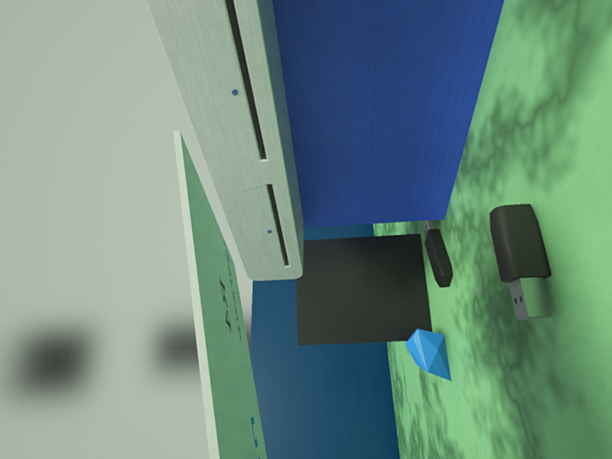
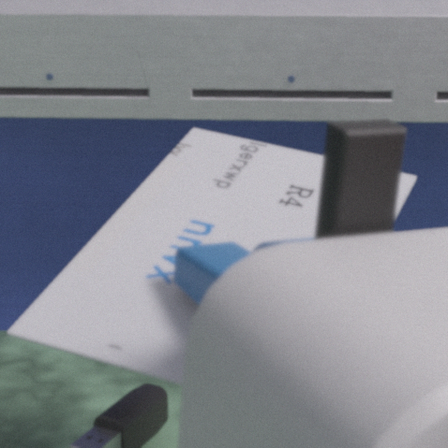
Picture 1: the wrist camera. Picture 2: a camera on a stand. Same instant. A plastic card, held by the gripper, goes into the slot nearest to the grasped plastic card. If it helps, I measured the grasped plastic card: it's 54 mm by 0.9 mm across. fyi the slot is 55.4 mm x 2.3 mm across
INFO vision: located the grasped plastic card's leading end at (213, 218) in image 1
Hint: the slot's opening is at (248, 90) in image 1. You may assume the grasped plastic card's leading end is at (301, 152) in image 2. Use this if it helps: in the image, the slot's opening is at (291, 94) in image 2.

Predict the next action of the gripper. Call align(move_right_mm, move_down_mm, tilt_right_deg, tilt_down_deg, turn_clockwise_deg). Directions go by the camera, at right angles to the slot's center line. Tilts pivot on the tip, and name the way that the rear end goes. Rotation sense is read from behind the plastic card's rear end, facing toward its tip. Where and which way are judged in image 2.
align(-3.8, 0.2, 18, -12, -5)
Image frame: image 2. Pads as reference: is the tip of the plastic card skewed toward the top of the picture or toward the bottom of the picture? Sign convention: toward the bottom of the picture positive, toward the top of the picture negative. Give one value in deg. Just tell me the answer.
-13.5
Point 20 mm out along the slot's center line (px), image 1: (241, 125)
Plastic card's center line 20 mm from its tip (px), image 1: (228, 314)
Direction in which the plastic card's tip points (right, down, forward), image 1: [-0.23, -0.88, 0.41]
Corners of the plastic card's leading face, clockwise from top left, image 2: (199, 128), (410, 174), (410, 177), (199, 131)
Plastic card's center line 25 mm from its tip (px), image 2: (264, 204)
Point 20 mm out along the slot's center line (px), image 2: (289, 111)
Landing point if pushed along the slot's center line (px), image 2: (305, 94)
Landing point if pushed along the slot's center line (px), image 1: (245, 79)
